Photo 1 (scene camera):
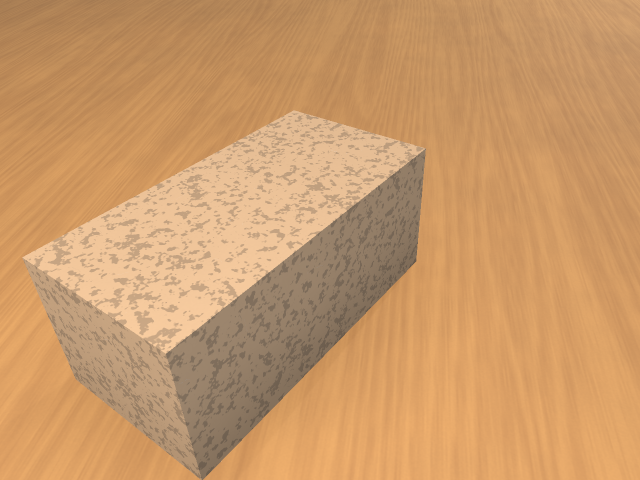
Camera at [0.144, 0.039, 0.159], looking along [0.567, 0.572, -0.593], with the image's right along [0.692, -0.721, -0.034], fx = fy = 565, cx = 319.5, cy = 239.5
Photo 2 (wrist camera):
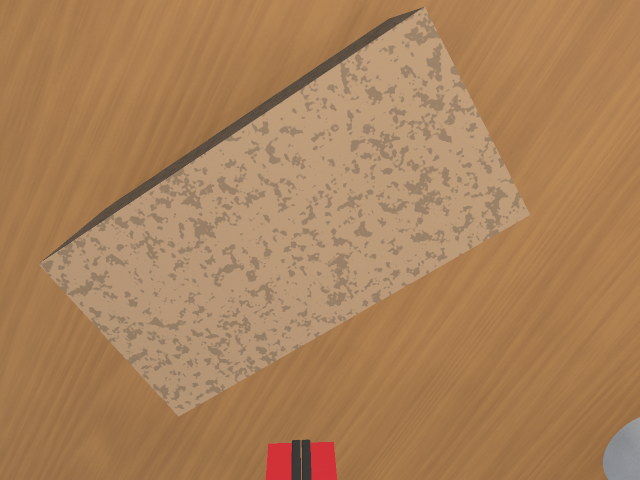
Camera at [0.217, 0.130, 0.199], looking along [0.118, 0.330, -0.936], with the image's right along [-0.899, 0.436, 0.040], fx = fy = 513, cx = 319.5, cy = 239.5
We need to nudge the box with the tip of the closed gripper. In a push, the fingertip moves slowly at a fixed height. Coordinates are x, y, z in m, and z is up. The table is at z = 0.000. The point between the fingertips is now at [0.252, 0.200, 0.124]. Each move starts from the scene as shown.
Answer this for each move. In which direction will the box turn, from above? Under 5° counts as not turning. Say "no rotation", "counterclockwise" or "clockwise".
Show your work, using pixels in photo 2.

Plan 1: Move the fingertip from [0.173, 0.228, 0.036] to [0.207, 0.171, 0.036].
Center of mass: [286, 211]
Path: [538, 260] to [385, 156]
Looking along the push, its line passes 0.035 m right of the center of mass.
Pushing on the right turns it counterclockwise.
Answer: counterclockwise

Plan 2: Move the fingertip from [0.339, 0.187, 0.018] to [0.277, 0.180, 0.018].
Center of mass: [286, 211]
Path: [88, 330] to [215, 250]
Looking along the push, its line passes 0.001 m right of the center of mass.
That leaves almost no lever to turn it.
Answer: no rotation
